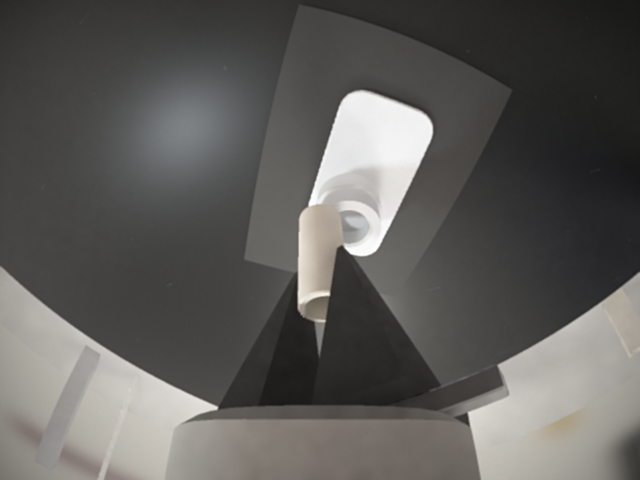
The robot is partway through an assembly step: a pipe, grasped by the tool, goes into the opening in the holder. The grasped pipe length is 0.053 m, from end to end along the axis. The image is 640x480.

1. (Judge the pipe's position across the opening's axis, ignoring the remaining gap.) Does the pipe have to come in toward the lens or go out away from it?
out

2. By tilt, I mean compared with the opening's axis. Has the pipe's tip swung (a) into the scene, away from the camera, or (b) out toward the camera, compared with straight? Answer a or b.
b

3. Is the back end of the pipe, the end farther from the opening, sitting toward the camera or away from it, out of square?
Away from it

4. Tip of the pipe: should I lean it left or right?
Right.

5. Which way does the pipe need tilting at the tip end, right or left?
Right

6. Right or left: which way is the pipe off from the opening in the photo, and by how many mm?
Left, 15 mm

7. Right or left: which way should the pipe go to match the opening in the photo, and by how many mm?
Right, 15 mm
